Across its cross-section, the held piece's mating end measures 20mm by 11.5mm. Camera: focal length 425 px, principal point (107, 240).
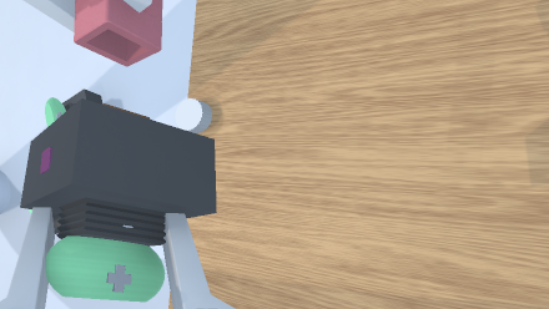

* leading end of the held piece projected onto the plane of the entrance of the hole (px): (121, 43)
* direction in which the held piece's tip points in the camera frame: [0.07, -0.99, 0.12]
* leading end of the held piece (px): (119, 115)
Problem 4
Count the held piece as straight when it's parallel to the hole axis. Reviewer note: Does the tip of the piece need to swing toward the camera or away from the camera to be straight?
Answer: The tip needs to swing 3° toward the camera.
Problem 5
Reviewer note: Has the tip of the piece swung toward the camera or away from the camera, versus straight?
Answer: The tip has swung 3° away from the camera.
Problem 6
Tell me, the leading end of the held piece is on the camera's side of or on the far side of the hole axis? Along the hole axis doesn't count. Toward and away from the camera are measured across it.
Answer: camera's side
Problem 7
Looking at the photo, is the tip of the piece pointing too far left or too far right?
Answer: It's pointing too far right.
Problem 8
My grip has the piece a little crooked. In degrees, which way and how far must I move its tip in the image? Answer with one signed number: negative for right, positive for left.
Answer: 2°
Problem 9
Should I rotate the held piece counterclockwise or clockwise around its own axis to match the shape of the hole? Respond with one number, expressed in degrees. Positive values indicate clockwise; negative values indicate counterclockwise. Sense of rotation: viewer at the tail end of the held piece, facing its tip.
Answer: 13
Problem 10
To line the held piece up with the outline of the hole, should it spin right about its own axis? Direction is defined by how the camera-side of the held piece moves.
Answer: yes
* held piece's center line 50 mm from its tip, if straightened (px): (115, 250)
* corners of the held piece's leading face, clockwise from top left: (90, 113), (104, 103), (149, 117), (133, 126)
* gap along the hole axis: 27.6 mm
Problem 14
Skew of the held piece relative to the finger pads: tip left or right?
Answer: right
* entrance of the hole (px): (118, 46)
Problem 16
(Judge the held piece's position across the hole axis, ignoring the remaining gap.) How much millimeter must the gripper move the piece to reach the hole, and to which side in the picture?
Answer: 1.4 mm to the left
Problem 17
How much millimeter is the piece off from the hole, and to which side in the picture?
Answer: 1.4 mm to the right
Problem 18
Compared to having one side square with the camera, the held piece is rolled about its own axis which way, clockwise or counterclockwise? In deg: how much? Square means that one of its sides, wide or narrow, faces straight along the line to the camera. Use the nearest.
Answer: clockwise, 29°
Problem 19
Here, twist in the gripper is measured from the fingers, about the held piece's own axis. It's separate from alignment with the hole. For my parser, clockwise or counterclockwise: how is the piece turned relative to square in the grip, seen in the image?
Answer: clockwise
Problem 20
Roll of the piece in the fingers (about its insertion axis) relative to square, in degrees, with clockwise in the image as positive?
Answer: 29°
